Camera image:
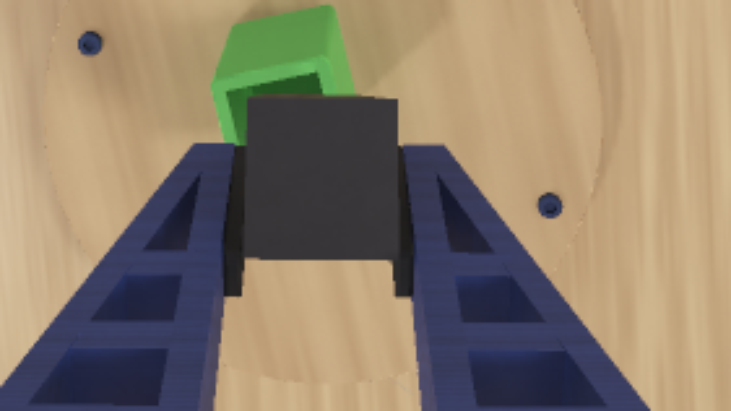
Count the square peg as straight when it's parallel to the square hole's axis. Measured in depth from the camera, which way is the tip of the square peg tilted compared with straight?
Away from the camera
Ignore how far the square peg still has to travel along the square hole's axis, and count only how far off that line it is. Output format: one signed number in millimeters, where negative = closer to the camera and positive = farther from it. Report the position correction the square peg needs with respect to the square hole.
3.5
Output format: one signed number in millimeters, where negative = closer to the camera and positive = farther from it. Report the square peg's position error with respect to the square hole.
-3.5
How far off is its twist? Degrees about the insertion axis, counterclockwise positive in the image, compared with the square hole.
-14
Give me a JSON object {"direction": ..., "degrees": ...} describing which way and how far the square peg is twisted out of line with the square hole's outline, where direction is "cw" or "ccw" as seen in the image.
{"direction": "cw", "degrees": 14}
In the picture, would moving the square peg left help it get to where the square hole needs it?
Yes
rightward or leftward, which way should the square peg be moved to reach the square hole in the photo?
leftward
